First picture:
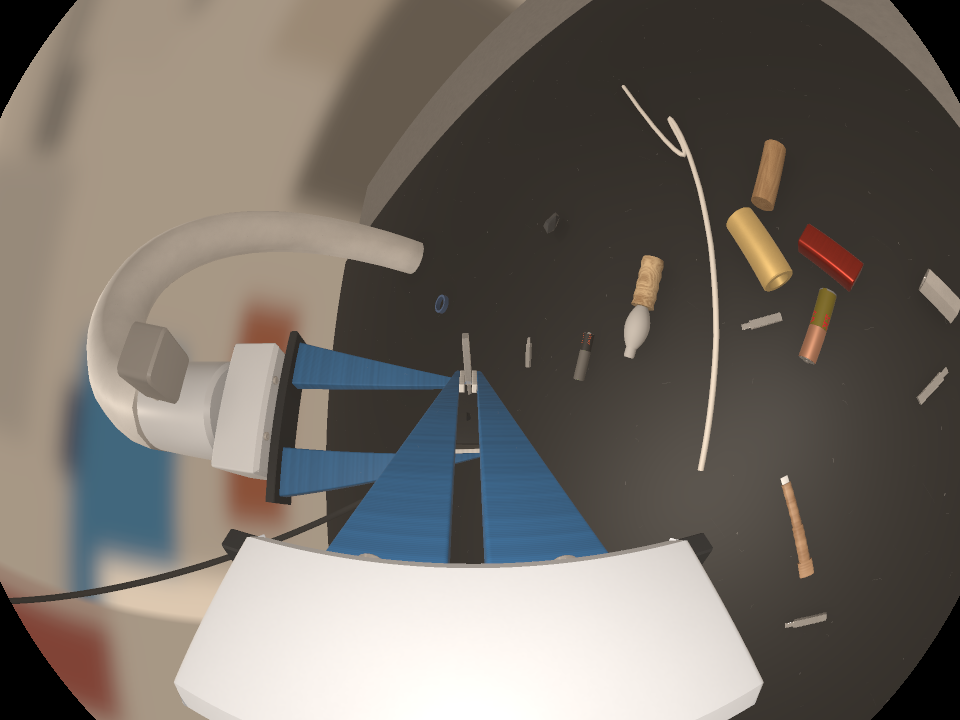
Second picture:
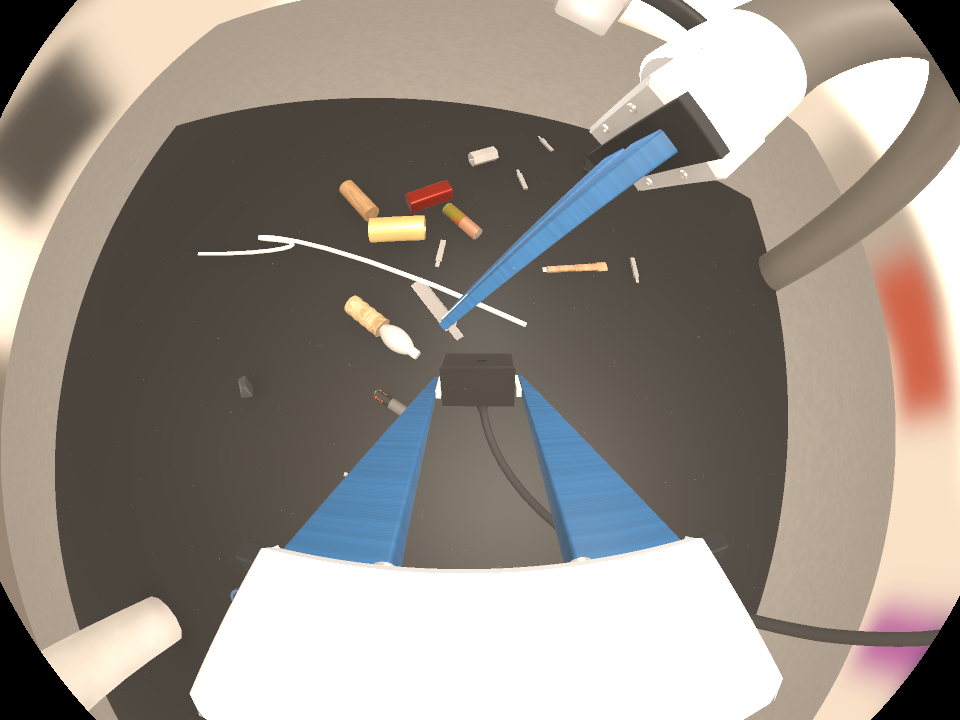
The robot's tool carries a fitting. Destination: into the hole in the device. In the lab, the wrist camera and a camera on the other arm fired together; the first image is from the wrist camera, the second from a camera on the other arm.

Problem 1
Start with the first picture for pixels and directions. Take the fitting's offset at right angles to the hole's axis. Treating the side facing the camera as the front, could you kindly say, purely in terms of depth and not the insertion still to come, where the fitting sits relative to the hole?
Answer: Behind it
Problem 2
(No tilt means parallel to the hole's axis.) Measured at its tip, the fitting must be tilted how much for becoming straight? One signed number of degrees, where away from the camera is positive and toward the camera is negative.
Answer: +34°
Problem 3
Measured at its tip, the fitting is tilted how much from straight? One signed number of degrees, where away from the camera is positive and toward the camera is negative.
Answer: -34°
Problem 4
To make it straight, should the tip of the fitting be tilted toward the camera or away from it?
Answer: The tip should be tilted 34° away from the camera.
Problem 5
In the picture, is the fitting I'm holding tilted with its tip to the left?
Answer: No
